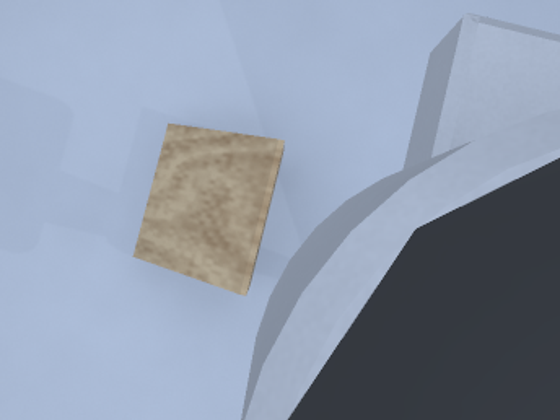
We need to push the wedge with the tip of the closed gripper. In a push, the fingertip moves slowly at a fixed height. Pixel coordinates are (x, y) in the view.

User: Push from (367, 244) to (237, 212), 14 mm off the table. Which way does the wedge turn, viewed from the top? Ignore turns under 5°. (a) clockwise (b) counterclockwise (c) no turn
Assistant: c
